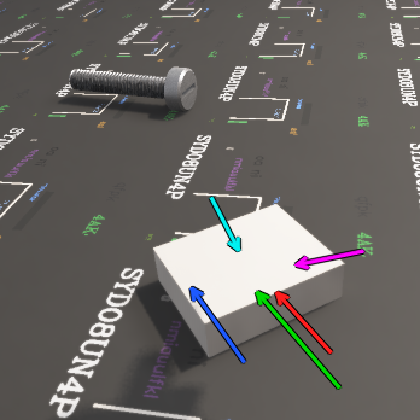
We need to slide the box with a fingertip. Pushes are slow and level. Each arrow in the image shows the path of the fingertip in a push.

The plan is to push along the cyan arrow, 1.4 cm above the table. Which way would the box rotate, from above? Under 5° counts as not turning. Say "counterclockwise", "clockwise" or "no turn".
no turn
